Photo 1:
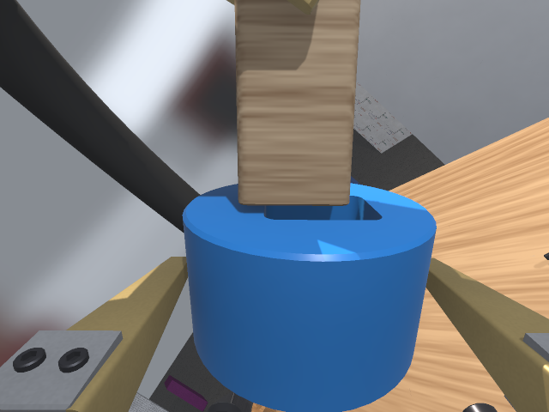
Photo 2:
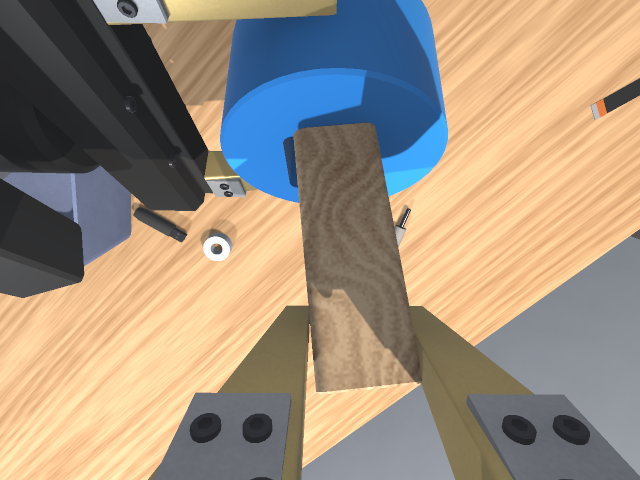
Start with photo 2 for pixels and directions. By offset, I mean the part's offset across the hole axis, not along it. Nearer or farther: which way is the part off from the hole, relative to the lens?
Nearer

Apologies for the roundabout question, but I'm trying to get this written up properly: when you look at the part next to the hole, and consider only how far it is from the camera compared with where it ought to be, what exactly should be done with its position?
Move it farther from the camera

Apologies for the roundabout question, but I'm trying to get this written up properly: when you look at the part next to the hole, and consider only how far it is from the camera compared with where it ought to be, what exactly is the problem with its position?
It's too close to the camera

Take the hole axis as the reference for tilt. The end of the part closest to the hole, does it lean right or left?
It leans left.

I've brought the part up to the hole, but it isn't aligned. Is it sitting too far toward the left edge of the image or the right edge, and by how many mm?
The right edge, 3.8 mm

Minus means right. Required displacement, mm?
3.8 mm

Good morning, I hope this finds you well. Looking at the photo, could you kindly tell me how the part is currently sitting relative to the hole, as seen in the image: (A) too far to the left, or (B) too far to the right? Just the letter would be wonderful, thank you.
B
